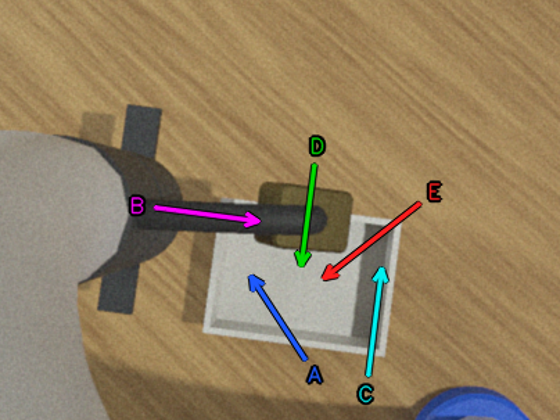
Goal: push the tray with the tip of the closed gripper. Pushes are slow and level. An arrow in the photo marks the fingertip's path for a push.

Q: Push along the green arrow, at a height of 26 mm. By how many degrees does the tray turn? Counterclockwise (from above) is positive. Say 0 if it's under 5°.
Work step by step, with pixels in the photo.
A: The push goes from (314, 165) to (301, 264).
In the photo, it goes mostly down.
The center of mass is at (303, 272).
The push's line passes through the center of mass.
Pushing down, through the center of mass, slides it with almost no turn.
Answer: 0
